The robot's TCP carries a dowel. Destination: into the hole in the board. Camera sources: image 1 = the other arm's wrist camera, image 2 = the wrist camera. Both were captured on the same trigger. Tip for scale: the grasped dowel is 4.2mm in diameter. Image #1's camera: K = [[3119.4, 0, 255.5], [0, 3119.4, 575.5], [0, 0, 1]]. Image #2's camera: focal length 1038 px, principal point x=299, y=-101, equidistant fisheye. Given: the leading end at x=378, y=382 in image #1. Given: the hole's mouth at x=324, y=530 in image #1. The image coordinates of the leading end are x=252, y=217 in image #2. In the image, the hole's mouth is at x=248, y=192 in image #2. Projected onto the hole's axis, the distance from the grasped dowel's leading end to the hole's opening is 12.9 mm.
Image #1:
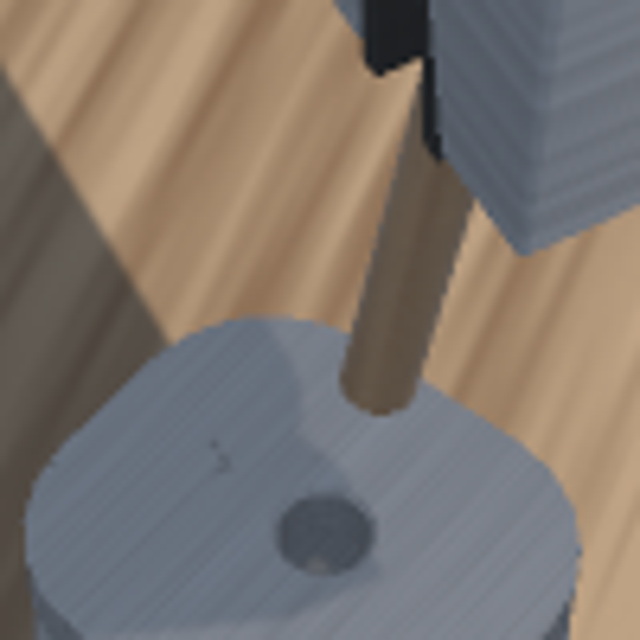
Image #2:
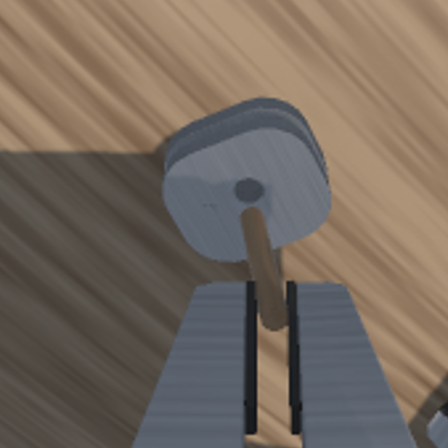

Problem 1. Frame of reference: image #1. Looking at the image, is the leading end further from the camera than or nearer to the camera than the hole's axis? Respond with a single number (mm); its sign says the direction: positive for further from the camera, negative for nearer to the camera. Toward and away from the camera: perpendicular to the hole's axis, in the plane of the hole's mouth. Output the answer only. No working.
1.1
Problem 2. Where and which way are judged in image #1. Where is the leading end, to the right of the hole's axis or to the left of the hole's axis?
Right
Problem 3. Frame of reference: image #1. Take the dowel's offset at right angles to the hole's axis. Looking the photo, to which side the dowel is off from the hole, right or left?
Right
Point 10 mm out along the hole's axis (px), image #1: x=326, y=428
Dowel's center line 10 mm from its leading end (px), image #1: x=410, y=270
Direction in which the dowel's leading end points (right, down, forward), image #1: [-0.13, 0.51, 0.85]
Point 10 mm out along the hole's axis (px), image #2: x=249, y=222
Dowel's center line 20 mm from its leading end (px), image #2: x=265, y=276
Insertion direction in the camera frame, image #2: [-0.06, -0.28, 0.96]
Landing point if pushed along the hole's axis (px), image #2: x=250, y=178
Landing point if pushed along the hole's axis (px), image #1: x=372, y=515
